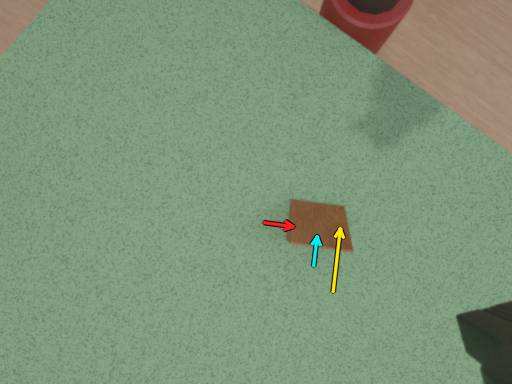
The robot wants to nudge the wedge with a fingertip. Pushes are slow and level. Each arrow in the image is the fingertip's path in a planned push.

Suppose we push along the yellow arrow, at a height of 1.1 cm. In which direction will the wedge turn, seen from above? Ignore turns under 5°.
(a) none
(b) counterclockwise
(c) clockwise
b
